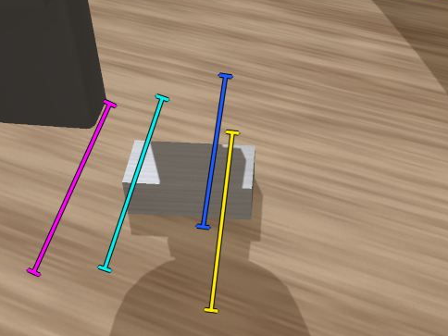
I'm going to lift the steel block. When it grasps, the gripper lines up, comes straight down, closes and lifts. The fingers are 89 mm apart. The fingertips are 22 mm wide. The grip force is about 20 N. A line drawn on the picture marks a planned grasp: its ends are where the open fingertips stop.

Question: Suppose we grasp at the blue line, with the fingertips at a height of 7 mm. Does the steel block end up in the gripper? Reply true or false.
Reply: true
